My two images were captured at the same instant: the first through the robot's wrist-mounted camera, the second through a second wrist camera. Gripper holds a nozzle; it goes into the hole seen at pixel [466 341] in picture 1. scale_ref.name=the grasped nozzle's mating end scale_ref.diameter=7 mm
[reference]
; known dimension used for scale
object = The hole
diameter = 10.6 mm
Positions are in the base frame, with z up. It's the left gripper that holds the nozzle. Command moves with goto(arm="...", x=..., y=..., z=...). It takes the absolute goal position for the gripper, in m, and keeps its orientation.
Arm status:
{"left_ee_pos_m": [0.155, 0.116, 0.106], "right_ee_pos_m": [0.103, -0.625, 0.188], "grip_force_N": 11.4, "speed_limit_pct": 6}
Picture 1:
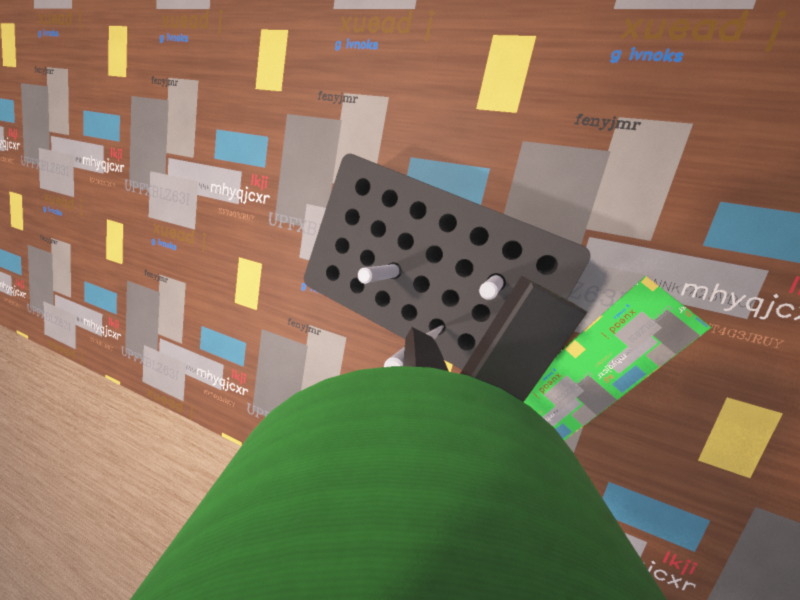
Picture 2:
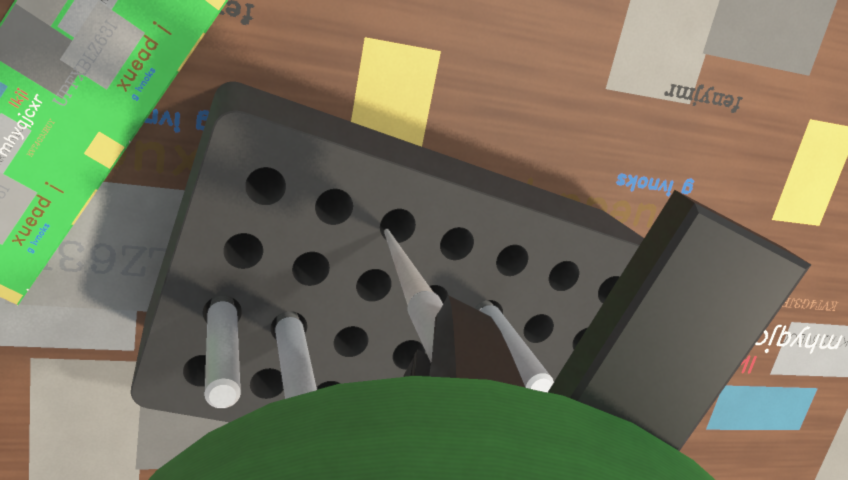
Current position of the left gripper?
[0.155, 0.116, 0.106]

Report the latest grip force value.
11.4 N

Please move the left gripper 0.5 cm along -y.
goto(arm="left", x=0.155, y=0.111, z=0.106)
